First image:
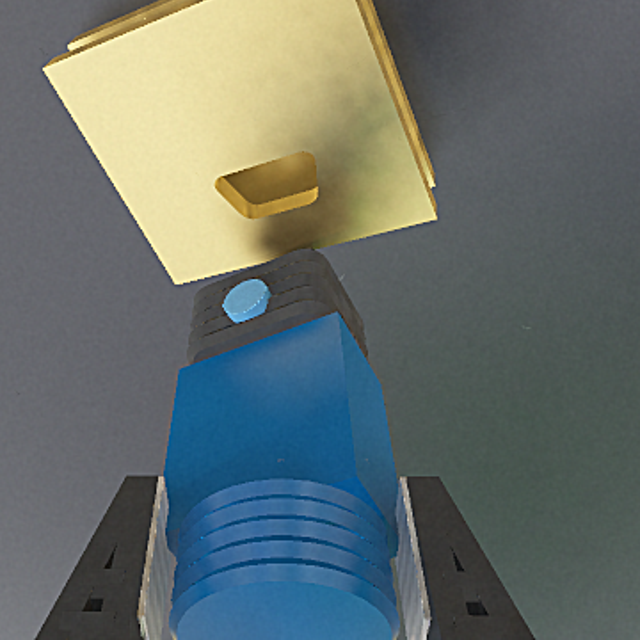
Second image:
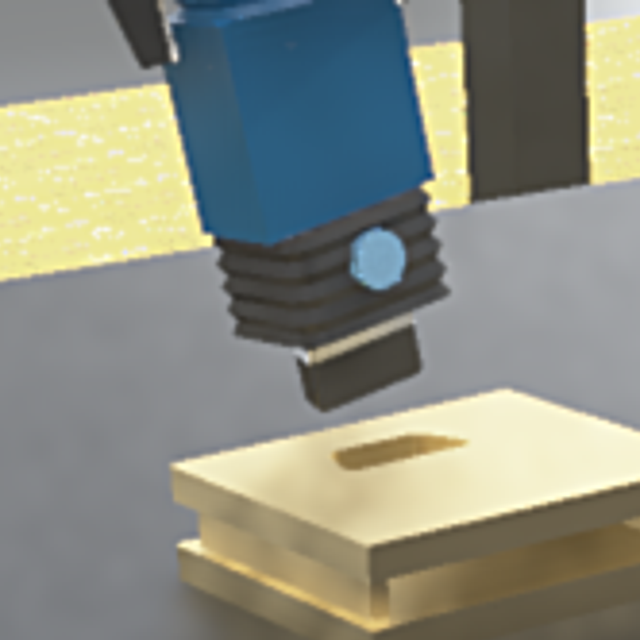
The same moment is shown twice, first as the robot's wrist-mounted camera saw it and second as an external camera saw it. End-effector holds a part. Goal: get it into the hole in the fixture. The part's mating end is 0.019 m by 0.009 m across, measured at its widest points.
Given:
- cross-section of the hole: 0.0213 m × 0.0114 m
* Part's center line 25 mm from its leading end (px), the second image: (322, 224)
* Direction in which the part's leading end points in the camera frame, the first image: [0.03, -0.55, 0.83]
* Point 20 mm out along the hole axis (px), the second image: (385, 311)
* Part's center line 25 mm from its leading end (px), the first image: (280, 366)
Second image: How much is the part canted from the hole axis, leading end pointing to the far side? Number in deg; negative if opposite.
2
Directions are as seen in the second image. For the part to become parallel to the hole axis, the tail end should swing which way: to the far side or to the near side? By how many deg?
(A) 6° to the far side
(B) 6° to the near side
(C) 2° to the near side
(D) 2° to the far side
D
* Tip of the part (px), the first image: (279, 276)
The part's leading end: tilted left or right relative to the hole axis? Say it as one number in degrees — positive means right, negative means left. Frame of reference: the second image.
9
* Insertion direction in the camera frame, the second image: [0.07, 0.89, 0.44]
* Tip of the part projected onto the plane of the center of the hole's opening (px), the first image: (282, 262)
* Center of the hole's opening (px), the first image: (271, 188)
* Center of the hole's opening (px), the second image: (393, 449)
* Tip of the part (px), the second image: (358, 389)
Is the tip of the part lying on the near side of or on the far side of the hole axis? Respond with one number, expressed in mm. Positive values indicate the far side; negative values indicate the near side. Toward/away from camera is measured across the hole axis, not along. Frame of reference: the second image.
17.6
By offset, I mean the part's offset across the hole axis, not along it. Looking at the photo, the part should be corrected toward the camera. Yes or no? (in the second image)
Yes
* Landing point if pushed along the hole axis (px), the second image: (360, 420)
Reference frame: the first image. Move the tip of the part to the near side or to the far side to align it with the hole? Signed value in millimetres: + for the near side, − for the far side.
17.2
